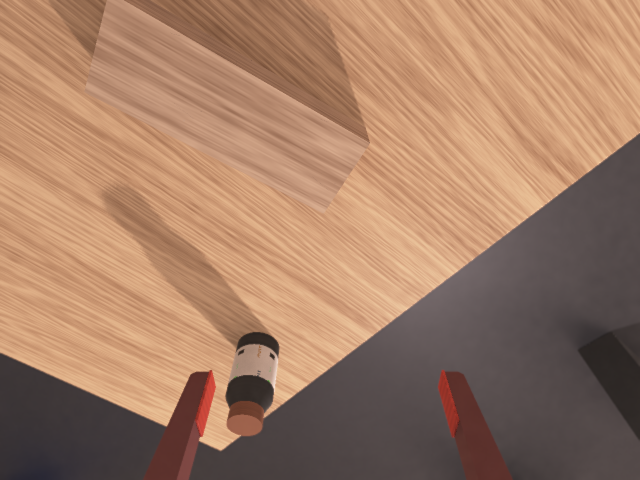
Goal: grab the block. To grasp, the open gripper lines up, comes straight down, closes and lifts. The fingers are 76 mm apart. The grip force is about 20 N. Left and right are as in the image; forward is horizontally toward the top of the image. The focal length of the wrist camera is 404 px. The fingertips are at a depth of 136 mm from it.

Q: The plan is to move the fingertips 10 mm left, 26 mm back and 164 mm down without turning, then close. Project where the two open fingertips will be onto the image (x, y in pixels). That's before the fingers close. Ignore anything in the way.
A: [258, 212] and [364, 212]

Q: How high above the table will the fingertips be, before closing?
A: 13 mm

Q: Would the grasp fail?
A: Yes

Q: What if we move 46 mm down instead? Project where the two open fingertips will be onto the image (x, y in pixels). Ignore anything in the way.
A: [238, 291] and [414, 290]

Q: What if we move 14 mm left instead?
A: [174, 378] and [399, 378]
